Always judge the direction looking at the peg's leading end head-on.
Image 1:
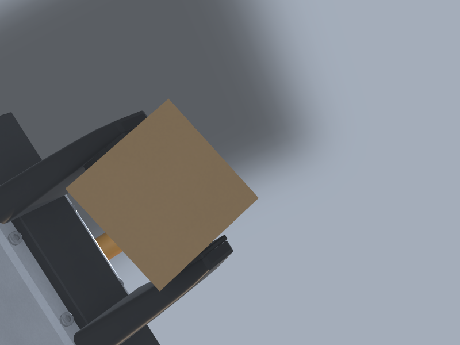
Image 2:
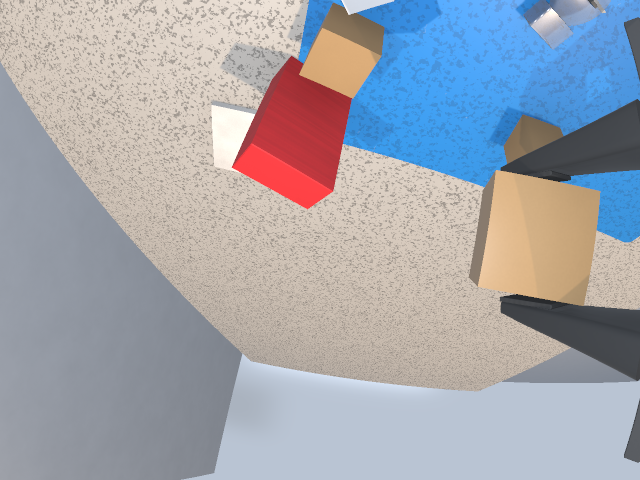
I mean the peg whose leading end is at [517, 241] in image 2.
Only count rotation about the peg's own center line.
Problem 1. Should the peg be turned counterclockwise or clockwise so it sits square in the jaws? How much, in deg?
10° clockwise
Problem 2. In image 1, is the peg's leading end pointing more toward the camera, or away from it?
Toward
